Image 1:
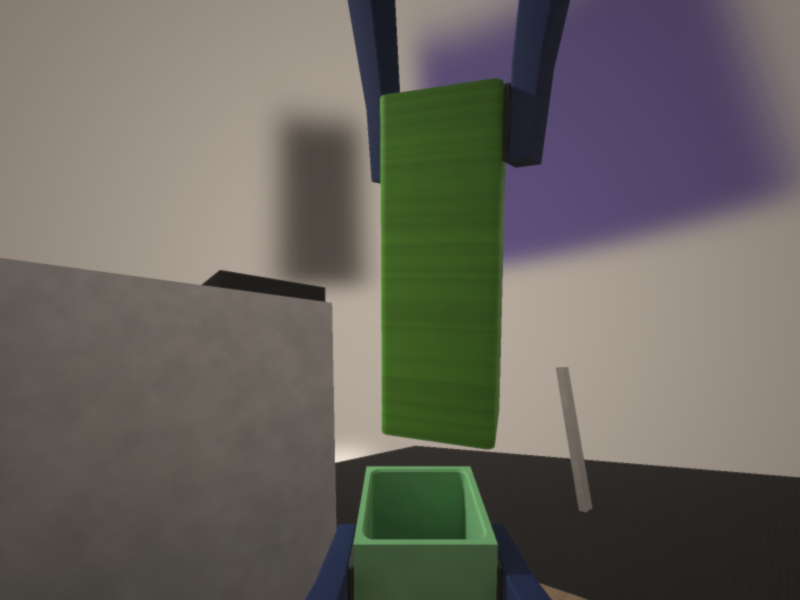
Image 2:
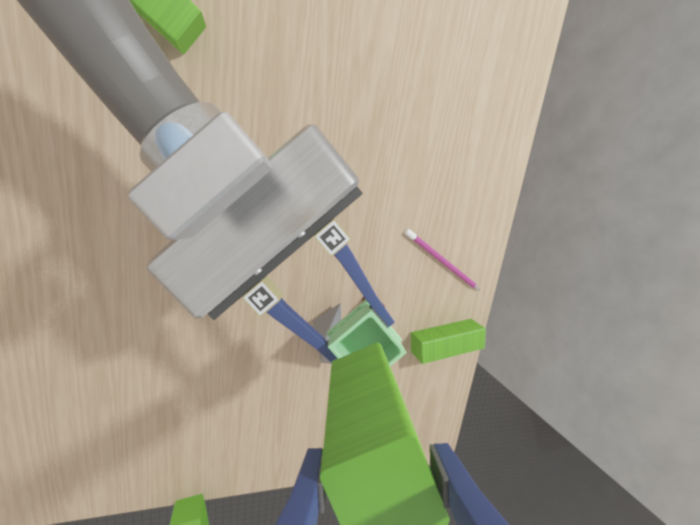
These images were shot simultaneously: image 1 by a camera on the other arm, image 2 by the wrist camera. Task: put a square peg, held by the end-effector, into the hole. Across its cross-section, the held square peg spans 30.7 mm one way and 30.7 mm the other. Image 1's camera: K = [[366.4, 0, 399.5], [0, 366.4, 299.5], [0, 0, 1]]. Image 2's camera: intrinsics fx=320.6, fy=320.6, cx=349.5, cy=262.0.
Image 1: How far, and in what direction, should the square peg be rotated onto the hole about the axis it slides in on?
17.6 degrees counterclockwise
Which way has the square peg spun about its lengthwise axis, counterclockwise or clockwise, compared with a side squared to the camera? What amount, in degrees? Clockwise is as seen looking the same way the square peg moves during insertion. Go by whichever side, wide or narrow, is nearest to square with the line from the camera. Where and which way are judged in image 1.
10.4 degrees clockwise
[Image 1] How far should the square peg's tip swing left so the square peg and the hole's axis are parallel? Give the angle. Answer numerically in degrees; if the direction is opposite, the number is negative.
0.0
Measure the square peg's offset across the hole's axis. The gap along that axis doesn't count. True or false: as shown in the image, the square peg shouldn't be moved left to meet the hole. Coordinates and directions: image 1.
False
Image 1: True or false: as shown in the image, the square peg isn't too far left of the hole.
True
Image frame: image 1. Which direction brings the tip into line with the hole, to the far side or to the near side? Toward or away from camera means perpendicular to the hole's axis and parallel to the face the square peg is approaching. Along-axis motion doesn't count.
near side
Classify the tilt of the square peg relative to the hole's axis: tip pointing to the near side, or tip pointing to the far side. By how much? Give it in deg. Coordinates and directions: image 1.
0.0 degrees
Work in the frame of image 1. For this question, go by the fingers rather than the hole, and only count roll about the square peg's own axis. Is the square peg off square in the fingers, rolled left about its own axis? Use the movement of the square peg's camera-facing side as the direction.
no
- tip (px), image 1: (444,418)
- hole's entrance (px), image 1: (421,499)
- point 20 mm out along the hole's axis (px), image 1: (421,434)
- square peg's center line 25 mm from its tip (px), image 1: (445,337)
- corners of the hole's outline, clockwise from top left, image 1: (372,470), (464,470), (486,537), (363,537)
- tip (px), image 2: (364,375)
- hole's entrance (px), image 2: (367,349)
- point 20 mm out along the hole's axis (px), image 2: (370,361)
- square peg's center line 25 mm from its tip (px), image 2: (368,396)
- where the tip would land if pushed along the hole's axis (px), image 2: (362,360)
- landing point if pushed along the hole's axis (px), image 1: (444,492)
